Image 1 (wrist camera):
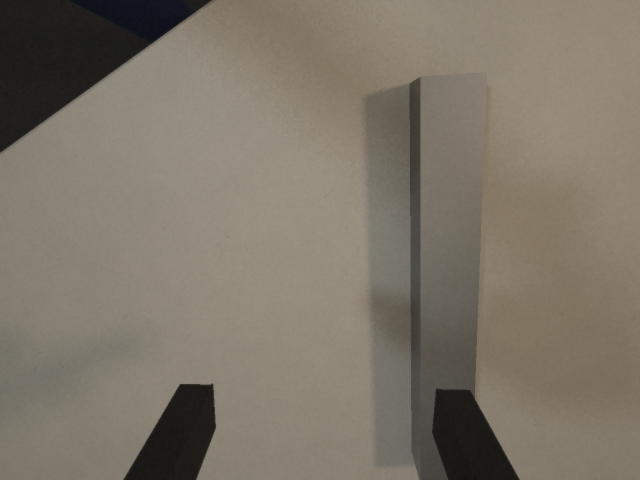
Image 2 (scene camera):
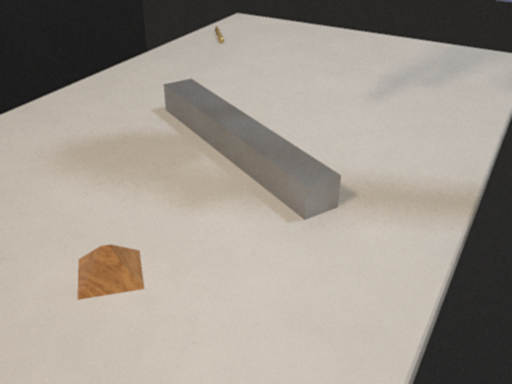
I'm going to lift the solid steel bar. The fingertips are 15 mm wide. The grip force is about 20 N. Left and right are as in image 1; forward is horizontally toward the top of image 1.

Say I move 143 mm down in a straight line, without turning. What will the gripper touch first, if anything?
Nothing
